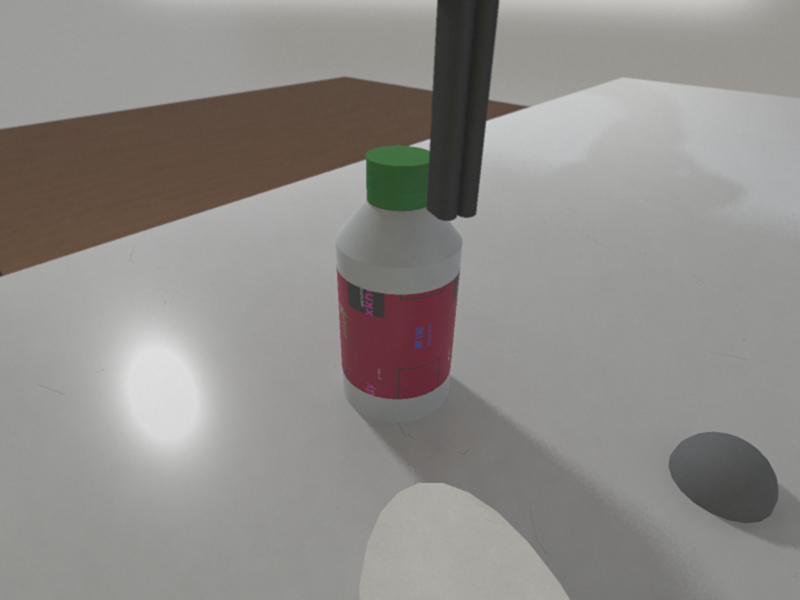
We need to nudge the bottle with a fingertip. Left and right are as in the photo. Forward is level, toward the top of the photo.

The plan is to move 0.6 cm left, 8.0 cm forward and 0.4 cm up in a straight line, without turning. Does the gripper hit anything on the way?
Yes
